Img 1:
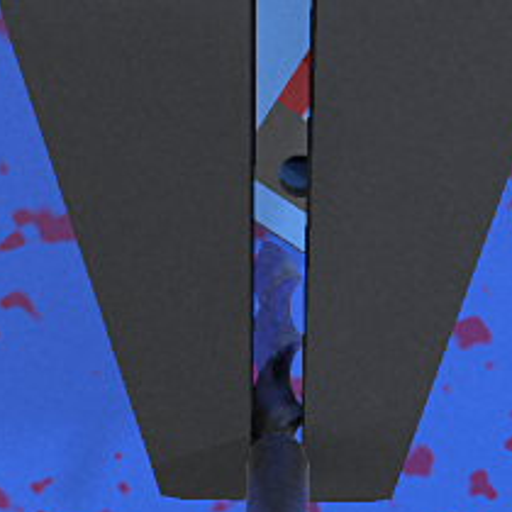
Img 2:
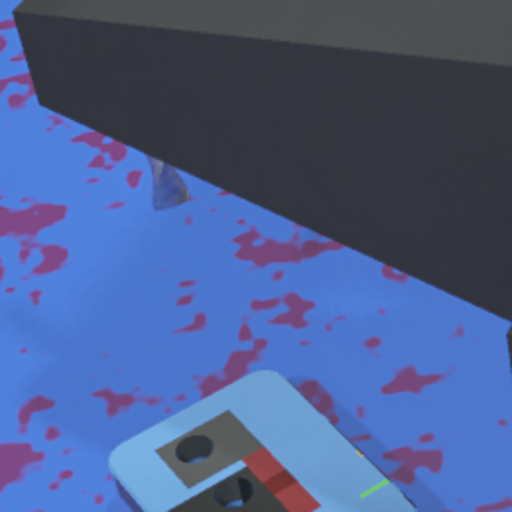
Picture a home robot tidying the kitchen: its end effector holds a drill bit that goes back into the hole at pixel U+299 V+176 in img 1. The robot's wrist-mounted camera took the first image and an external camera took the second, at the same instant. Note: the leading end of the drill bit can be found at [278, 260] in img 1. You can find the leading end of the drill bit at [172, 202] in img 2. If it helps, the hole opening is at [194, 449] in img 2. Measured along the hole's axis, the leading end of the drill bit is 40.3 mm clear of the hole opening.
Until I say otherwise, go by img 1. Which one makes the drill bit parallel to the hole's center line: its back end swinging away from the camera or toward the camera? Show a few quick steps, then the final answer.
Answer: Leading end at [278, 260]
30 mm back along its center line: [277, 432]
If it were straight, that would be at [276, 389]
The difference has a component of 44.6 px away from the camera
At about 11.51 px/mm, that's 44.6 / 11.51 = 3.9 mm
Its back end leans asin(3.9 / 30) = 7° that way, so its leading end points toward the camera
=> toward
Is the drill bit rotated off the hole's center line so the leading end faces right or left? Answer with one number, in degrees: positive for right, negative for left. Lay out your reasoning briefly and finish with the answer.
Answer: Leading end at [278, 260]
30 mm back along its center line: [277, 432]
If it were straight, that would be at [276, 389]
The difference has a component of 0.6 px right
At about 12.63 px/mm, that's 0.6 / 12.63 = 0.0 mm
Its back end leans asin(0.0 / 30) = 0° that way
=> 0
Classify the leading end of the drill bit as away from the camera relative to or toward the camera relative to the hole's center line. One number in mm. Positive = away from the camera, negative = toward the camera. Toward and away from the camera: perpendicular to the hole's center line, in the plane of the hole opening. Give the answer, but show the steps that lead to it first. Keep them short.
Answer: Img 1: leading end at [278, 260], hole at [299, 176]
Img 2: leading end at [172, 202], hole at [194, 449]
Let g be the gap along the axis, d the offset away from img 1's camera, and s the offset to the right in img 1
s ≈ -2.3 mm
In img 1 it looks 7.7 mm out along the axis: 0.28 g + 0.96 d + 0.02 s = 7.7
In img 2 it looks 29.2 mm out along the axis: 0.73 g + 0.4 d - 0.56 s = 29.2
Solving: g = 40.2 mm, d = -3.7 mm
=> -3.7
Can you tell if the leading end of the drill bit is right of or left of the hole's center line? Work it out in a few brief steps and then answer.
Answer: Leading end at [278, 260], hole at [299, 176]
Gap along the axis ≈ 40.3 mm
Pushed straight in, it lands at [280, 146]
Its miss has a component of 19.3 px left
Scale that way ≈ 8.25 px/mm
Offset = 19.3 / 8.25 = 2.3 mm
=> left
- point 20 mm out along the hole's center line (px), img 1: [301, 228]
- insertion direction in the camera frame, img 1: [0.01, -0.53, 0.85]
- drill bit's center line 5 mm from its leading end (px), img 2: [160, 169]
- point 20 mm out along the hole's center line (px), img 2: [167, 336]
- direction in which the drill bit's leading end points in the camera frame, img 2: [0.22, 0.82, 0.53]
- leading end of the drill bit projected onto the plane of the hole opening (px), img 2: [225, 441]
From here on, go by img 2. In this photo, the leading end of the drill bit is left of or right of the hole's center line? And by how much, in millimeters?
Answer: 4.2 mm right
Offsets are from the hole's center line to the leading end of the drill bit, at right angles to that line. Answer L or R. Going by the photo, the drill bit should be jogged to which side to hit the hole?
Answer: L
